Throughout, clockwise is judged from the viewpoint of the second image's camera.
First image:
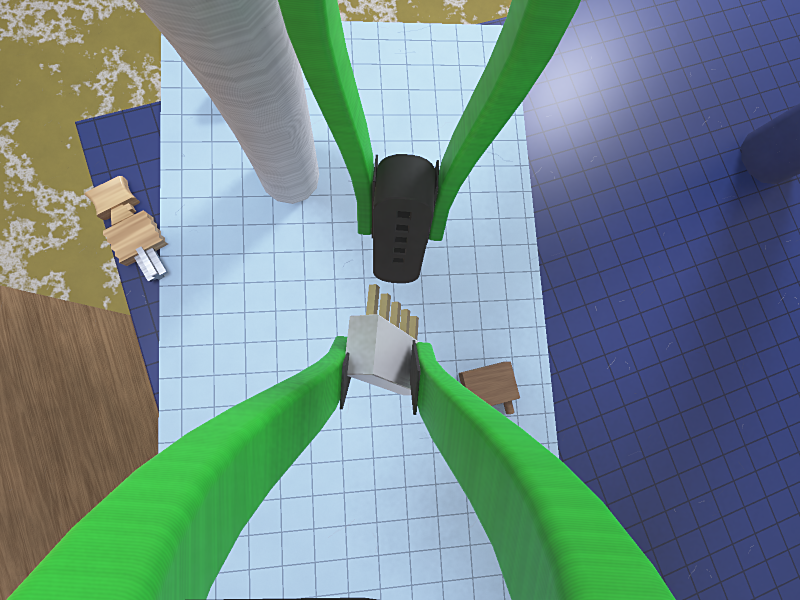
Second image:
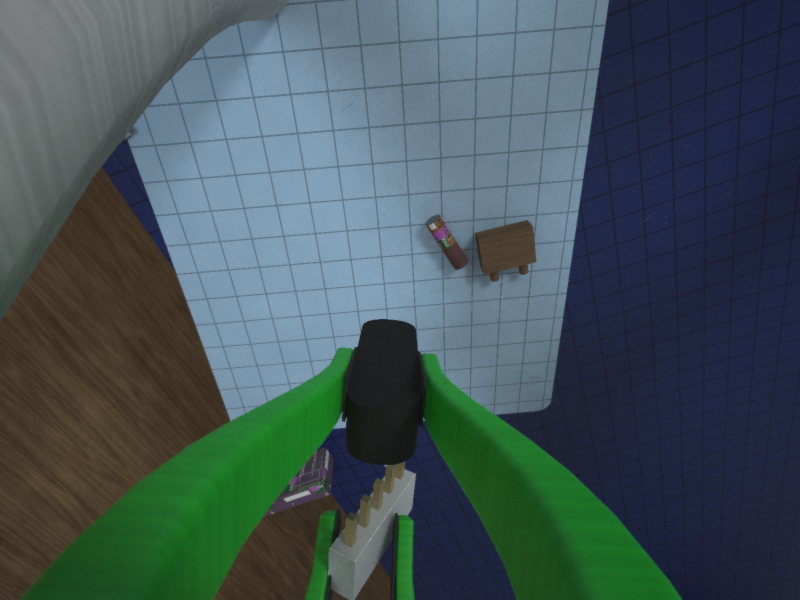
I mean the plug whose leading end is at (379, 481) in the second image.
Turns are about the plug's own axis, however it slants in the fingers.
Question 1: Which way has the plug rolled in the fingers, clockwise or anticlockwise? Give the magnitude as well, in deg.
26 degrees clockwise
